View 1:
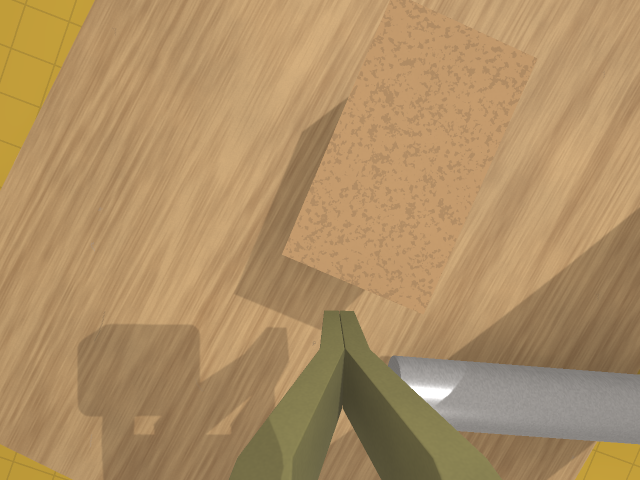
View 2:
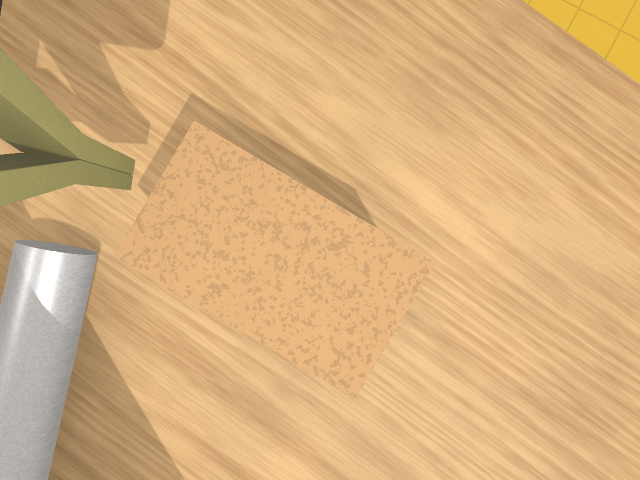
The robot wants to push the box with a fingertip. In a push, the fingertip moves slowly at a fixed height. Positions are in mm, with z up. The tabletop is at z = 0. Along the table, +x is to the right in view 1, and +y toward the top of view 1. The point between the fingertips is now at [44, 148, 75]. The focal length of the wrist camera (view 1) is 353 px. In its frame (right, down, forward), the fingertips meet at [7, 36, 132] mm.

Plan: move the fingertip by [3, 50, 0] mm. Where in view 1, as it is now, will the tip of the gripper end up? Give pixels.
[345, 202]

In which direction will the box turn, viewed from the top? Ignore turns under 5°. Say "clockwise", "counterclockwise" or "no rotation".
clockwise
